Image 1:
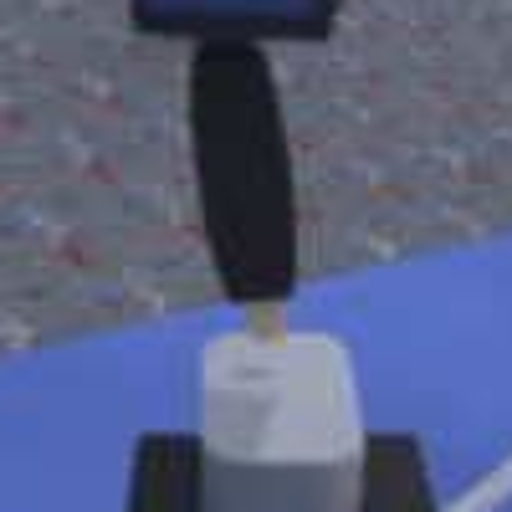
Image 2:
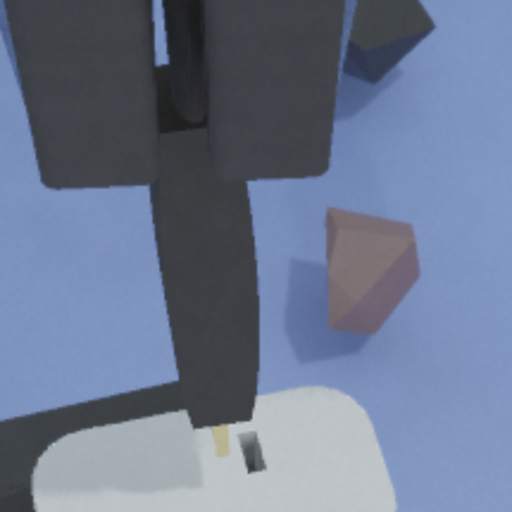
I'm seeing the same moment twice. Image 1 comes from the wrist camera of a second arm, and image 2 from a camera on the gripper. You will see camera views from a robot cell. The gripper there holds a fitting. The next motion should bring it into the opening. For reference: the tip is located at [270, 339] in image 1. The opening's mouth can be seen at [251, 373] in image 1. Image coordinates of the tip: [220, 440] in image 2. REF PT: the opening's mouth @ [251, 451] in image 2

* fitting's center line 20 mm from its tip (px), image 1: [244, 170]
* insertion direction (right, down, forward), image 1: [0.00, 0.84, 0.54]
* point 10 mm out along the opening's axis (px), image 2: [253, 387]
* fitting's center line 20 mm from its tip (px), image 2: [203, 253]
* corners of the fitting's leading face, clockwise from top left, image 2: [210, 425], [223, 423], [230, 456], [216, 458]
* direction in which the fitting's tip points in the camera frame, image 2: [0.06, 0.57, 0.82]
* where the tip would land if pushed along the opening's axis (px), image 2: [220, 477]
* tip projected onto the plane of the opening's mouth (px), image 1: [268, 387]

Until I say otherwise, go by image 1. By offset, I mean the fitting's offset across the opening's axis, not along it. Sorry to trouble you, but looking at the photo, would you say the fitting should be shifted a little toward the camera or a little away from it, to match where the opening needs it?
away

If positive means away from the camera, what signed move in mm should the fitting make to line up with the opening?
+3.2 mm

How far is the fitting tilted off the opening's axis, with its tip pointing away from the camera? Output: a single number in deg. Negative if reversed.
1.0

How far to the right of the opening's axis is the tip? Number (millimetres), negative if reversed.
2.1

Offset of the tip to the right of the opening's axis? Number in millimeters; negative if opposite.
2.1
